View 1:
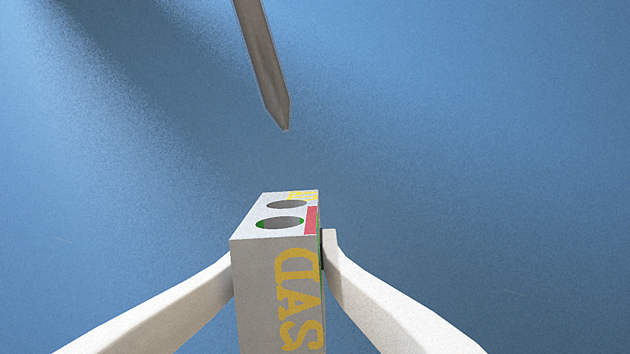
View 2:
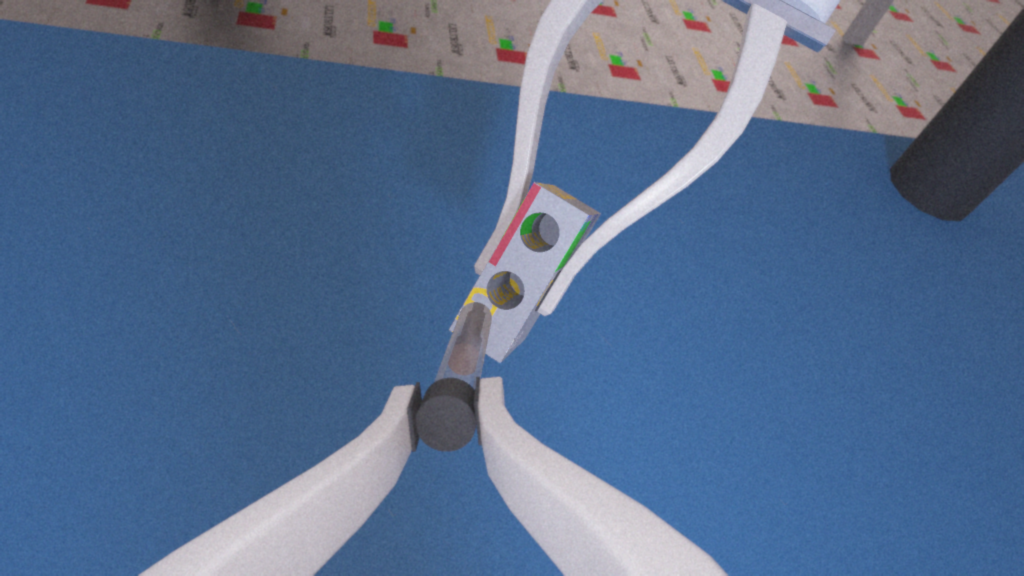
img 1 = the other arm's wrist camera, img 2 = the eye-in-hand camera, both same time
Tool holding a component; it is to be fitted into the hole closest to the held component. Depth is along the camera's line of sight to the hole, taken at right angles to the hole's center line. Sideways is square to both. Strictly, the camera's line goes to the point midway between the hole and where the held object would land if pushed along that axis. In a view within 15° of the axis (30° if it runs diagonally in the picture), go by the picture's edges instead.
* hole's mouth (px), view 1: [286, 204]
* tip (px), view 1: [286, 131]
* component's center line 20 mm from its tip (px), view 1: [268, 74]
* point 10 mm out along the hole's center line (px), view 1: [284, 175]
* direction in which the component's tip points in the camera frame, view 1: [0.28, 0.95, 0.14]
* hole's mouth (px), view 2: [505, 290]
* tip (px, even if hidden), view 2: [477, 309]
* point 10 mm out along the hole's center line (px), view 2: [498, 294]
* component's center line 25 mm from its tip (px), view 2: [471, 333]
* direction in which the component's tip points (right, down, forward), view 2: [0.03, -0.24, 0.97]
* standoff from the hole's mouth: 24.2 mm
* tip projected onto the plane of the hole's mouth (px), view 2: [496, 299]
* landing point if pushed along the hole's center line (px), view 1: [291, 200]
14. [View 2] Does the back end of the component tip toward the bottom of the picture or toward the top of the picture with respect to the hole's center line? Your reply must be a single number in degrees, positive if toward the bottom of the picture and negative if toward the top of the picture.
11
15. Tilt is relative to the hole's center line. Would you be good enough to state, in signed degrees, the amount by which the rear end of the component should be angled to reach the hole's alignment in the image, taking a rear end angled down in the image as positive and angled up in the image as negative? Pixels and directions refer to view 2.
-11°
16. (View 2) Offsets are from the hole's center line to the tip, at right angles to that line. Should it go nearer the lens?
Yes
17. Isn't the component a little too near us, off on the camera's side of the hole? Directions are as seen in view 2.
No
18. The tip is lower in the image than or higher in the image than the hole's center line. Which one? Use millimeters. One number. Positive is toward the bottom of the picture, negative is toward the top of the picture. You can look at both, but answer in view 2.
1.2
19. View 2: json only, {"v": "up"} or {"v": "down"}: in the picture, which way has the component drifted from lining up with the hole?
{"v": "down"}
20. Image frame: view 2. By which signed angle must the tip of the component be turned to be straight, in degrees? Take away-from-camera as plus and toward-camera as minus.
-6°
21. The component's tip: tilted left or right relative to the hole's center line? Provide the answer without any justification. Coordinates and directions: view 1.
right
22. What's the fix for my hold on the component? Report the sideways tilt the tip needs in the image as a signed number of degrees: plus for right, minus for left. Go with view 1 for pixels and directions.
-13°
